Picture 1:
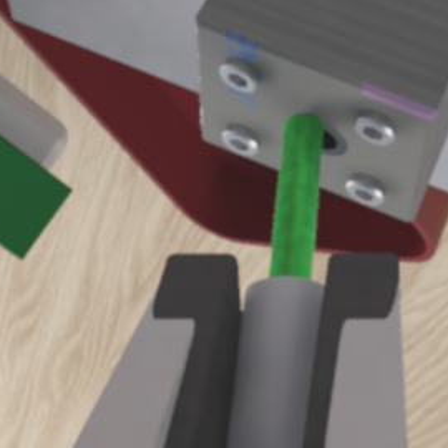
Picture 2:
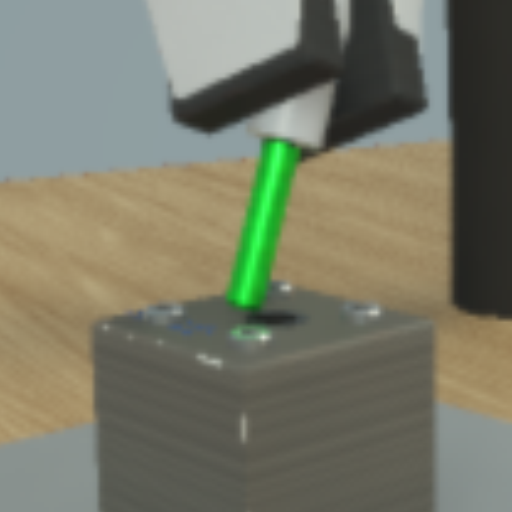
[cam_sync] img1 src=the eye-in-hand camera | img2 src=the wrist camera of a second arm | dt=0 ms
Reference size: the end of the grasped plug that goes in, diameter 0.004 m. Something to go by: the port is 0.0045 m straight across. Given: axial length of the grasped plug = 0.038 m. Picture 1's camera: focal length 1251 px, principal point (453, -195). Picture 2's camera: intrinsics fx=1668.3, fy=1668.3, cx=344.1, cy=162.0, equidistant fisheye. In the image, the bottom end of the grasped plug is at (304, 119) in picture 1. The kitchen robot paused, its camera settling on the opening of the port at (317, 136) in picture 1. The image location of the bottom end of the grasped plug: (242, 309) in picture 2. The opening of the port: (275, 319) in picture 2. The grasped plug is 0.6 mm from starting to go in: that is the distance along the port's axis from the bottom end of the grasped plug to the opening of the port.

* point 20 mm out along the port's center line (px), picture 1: (230, 315)
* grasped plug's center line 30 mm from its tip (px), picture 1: (275, 434)
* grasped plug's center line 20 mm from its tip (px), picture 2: (287, 121)
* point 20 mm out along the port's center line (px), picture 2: (273, 124)
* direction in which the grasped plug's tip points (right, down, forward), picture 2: [-0.23, 0.97, -0.09]
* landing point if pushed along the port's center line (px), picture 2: (242, 315)
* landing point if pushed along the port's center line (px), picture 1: (307, 114)
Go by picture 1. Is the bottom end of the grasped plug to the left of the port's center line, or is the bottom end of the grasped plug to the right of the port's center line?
left
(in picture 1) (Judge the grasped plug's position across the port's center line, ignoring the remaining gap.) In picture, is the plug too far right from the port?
No
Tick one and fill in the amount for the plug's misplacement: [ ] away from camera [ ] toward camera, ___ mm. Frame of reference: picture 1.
Toward camera, 3.3 mm
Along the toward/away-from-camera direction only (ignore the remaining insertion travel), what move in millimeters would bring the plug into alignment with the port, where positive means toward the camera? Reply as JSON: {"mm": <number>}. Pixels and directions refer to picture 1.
{"mm": -3.3}
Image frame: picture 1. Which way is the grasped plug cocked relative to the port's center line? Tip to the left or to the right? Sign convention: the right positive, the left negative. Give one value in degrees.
-19.2
